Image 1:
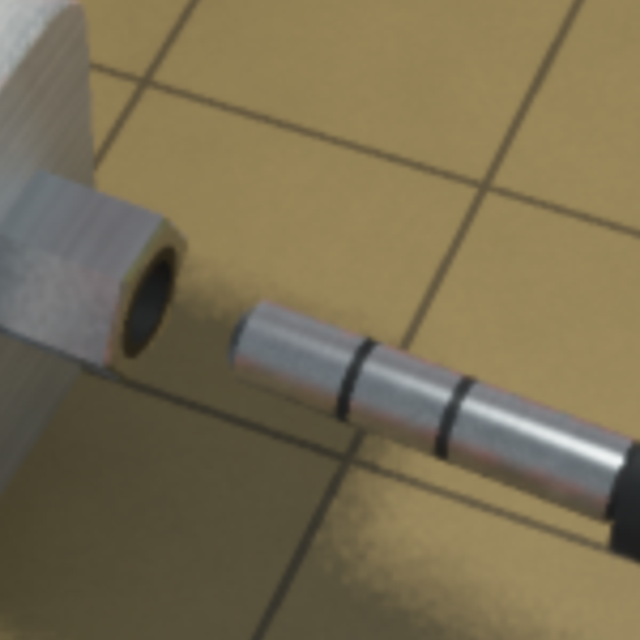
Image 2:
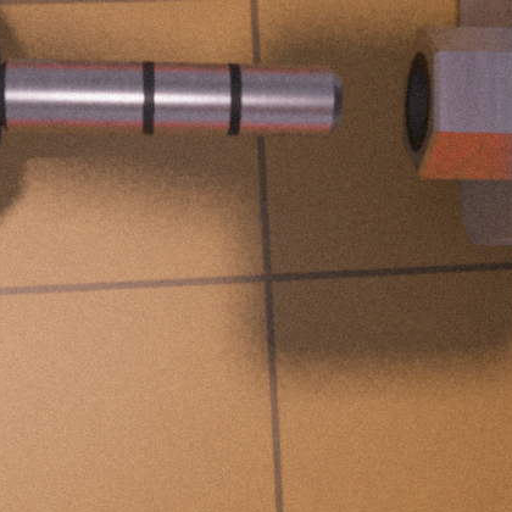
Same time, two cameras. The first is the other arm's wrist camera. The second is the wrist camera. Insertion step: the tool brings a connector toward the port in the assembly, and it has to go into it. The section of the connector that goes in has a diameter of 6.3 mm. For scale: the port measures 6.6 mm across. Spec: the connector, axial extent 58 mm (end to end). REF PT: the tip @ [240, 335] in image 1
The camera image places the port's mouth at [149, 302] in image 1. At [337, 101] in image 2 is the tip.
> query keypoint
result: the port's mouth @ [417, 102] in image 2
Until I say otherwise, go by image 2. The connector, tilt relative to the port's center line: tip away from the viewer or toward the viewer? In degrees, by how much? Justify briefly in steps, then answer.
If it were straight, the connector would be seen about 80° from end-on
It's seen about 80° from end-on
Its rear end leans 80 - 80 = 0°
Answer: 0°
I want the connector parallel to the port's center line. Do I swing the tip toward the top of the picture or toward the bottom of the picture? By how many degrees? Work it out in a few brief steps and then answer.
Tip at [337, 101]
20 mm back along its center line: [113, 97]
If it were straight, that would be at [113, 97]
The difference has a component of 0.0 px toward the bottom of the picture
At about 11.54 px/mm, that's 0.0 / 11.54 = 0.0 mm
Its rear end leans asin(0.0 / 20) = 0° that way
Answer: 0°
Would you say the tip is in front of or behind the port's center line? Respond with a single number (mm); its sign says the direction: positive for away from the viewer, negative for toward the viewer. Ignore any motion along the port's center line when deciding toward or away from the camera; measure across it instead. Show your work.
Image 2: tip at [337, 101], port at [417, 102]
Image 1: tip at [240, 335], port at [149, 302]
Let g be the gap along the axis, d the offset away from image 2's camera, and s the offset downward in image 2
s ≈ 0.1 mm
In image 2 it looks 7.1 mm out along the axis: 0.97 g + 0.24 d = 7.1
In image 1 it looks -0.1 mm across the axis (down is positive): 0.71 d - 0.71 s = -0.1
Solving: g = 7.3 mm, d = 0.0 mm
Answer: 0.0
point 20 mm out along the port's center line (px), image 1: [401, 398]
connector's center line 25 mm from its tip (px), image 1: [565, 460]
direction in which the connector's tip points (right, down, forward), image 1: [-0.85, -0.31, 0.42]
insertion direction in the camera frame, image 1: [-0.85, -0.31, 0.42]
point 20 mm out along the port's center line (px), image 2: [196, 97]
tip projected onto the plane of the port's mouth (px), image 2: [417, 103]
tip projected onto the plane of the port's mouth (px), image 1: [150, 301]
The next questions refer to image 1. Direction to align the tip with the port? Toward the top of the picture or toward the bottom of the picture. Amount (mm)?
down, 0.1 mm
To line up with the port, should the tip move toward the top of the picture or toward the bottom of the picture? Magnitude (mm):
down, 0.1 mm
